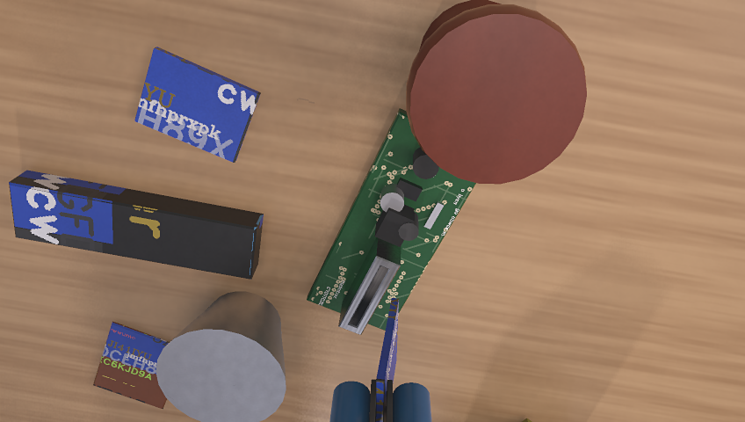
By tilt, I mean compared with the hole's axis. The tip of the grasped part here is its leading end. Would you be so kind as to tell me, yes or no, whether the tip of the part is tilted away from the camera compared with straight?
No

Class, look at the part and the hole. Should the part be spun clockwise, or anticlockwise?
clockwise

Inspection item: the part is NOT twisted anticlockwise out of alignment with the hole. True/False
False

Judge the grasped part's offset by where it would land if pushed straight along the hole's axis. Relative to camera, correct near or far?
Near

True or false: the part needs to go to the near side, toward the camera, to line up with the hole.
True

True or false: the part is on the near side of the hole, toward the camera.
False

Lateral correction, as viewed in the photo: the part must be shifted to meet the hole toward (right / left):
Left

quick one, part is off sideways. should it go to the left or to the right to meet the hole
to the left

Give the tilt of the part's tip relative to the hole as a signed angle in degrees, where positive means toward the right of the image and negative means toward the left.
+5.4°

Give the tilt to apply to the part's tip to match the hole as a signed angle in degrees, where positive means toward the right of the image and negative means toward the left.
-5.4°
